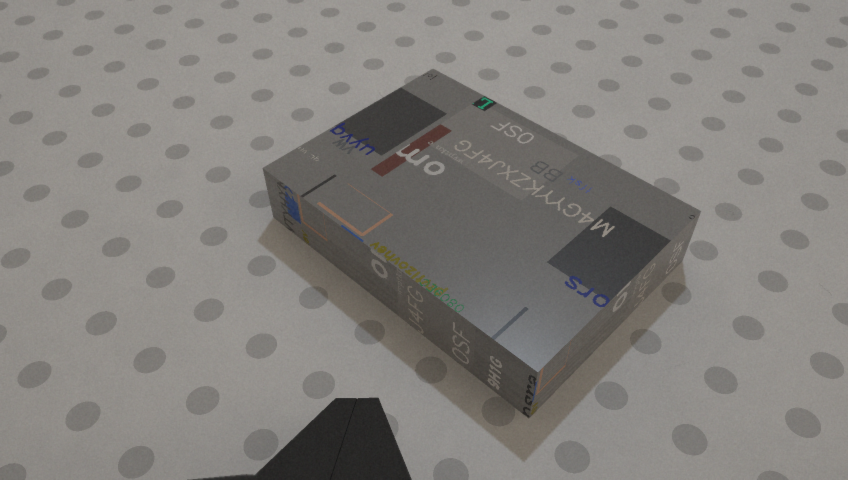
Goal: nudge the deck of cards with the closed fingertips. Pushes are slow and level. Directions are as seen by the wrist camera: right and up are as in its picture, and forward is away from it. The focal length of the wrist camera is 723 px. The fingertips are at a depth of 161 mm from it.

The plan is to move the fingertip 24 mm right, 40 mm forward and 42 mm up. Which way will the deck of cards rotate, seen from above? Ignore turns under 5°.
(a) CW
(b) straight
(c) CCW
b

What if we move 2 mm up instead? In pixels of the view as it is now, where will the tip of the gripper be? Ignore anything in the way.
(358, 410)

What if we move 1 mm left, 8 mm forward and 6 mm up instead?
(356, 385)
